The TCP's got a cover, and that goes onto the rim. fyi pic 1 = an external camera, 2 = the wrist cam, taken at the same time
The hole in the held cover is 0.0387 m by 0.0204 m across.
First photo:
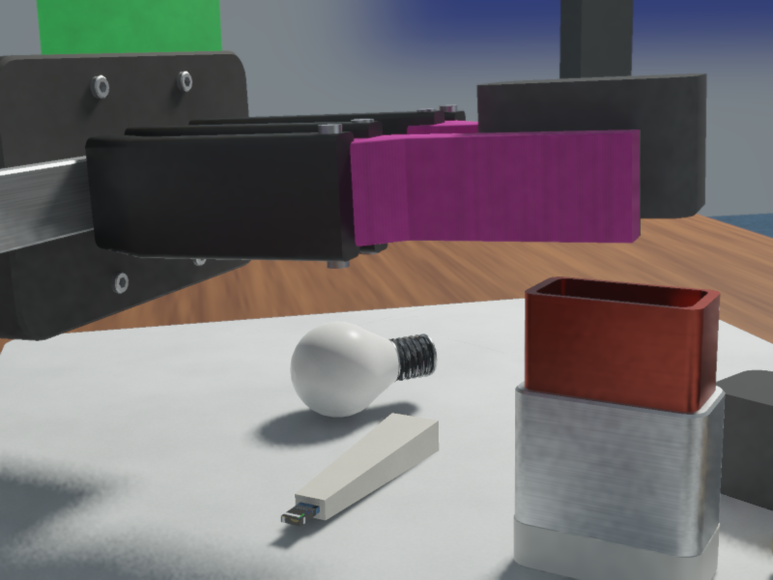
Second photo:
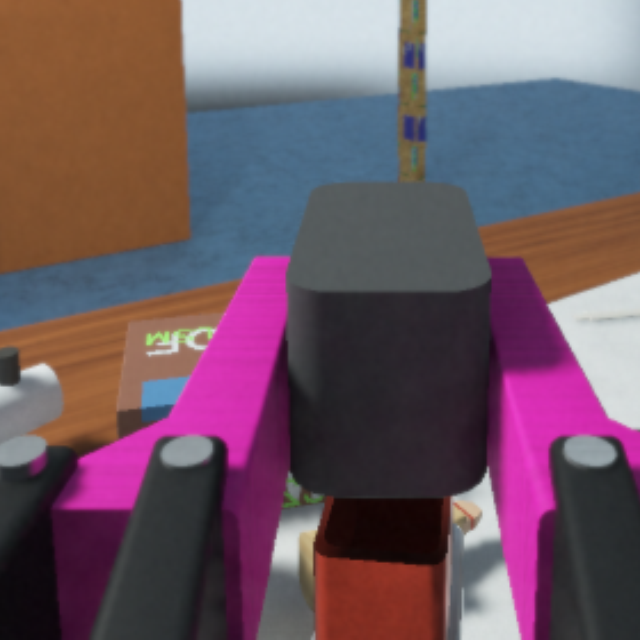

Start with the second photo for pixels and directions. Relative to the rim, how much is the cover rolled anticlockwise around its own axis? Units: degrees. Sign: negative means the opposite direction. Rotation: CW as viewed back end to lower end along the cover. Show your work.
Across its lower end, its midline runs from (303, 399) to (473, 399)
Matched to the rim, that would run from (304, 393) to (474, 404)
So it's rolled about 7° anticlockwise
Final answer: 7
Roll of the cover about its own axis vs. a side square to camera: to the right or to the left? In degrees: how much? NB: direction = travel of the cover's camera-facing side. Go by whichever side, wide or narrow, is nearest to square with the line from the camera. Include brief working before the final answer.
Across its lower end, its midline runs from (303, 399) to (473, 399)
Square to the camera, that would run from (303, 399) to (473, 399)
So it's rolled about 0°
Final answer: 0°
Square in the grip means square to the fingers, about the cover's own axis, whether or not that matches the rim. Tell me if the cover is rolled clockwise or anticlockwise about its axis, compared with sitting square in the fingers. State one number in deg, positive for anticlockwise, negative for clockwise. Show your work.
Across its lower end, its midline runs from (303, 399) to (473, 399)
Square in the fingers, that would run from (303, 399) to (473, 399)
So it's rolled about 0°
Final answer: 0
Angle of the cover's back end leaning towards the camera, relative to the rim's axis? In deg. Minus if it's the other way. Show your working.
If it were straight, the cover would be seen about 61° from end-on
It's seen about 59° from end-on
Its back end leans 61 - 59 = 2° nearer to the camera, so its lower end points further from the camera
Final answer: 2
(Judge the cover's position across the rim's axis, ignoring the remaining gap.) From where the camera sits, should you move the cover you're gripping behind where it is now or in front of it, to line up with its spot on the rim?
Behind
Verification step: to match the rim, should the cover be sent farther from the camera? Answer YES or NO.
YES
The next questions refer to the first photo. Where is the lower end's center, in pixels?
(592, 209)
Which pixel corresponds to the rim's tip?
(621, 291)
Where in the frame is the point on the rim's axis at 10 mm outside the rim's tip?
(622, 243)
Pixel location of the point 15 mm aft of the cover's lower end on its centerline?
(591, 135)
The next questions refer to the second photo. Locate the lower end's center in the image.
(388, 399)
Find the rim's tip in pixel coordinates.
(392, 477)
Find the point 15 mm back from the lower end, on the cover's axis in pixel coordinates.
(388, 302)
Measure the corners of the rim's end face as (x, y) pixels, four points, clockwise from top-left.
(352, 410), (455, 417), (446, 567), (309, 555)
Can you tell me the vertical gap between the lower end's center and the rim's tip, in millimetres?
16.7
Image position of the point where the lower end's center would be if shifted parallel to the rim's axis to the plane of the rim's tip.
(388, 504)
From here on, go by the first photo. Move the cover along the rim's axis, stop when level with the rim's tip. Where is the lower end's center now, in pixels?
(590, 289)
